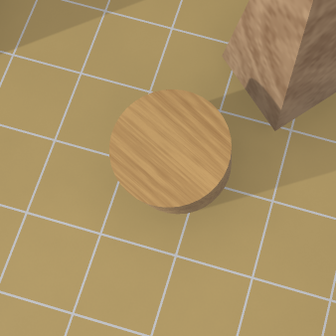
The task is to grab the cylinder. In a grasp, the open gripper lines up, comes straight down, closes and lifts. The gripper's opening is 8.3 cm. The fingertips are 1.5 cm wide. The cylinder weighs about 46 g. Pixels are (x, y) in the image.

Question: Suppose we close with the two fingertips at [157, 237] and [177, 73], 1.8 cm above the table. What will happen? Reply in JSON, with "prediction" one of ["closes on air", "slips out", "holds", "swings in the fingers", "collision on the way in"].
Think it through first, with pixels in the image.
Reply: Way in: clear.
The fingers overlap it by 1.3 cm from their tips.
Width at the pads: 5.5 cm
Once gripped, the pads press on it head-on.
Weight: about 46 g
Center of mass: [175, 154], 0.3 cm horizontally from the middle of where it's gripped
The pads can hold that.
Answer: {"prediction": "holds"}
